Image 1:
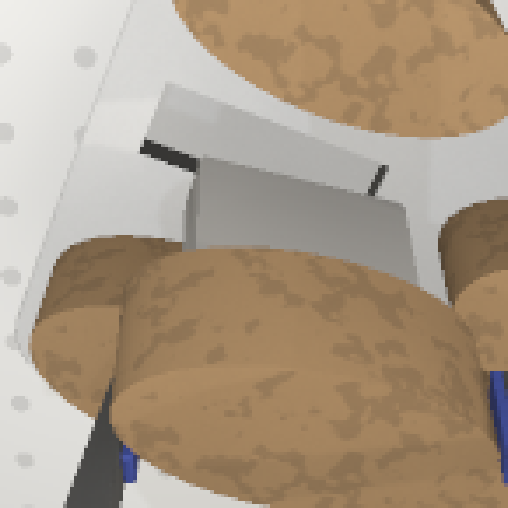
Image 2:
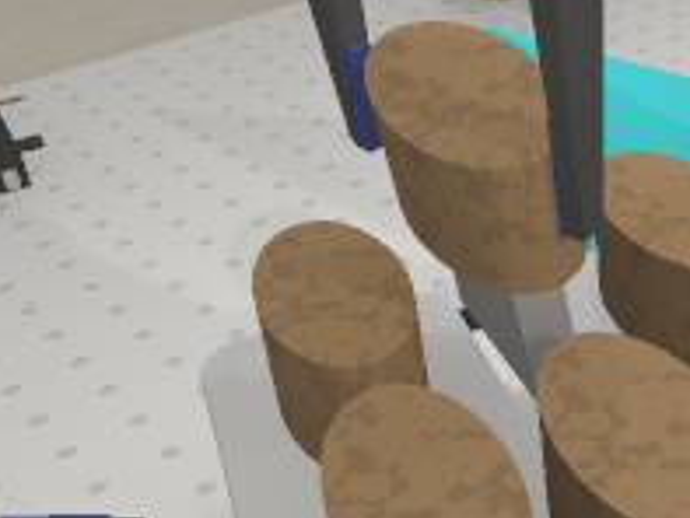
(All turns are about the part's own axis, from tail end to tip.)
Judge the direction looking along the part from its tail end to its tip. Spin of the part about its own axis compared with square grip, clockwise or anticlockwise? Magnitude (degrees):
18.3 deg clockwise

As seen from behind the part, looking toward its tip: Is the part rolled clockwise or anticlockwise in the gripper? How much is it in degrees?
18.3 deg clockwise

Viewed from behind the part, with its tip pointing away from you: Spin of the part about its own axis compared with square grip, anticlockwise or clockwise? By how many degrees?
18.3 deg clockwise

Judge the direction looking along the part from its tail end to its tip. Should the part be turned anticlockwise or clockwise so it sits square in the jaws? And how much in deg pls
18.3 deg anticlockwise
